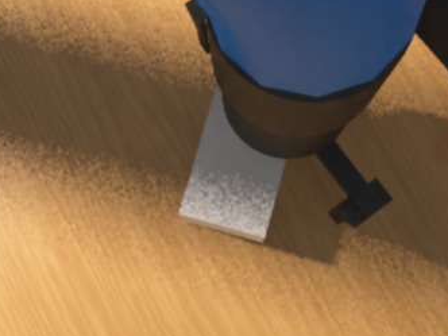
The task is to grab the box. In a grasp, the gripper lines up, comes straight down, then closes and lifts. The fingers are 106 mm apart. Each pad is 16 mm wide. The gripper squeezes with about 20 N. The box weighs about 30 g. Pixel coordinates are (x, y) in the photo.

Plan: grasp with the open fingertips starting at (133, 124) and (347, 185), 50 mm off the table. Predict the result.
The fingers miss it, and close on air.
